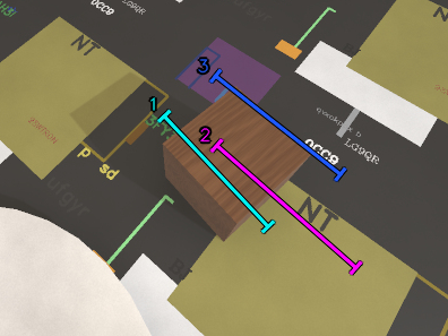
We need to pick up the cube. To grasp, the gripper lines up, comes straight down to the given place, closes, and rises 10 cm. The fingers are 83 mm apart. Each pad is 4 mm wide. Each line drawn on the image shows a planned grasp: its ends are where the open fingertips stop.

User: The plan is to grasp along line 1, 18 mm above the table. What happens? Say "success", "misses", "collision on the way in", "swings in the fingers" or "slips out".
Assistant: success
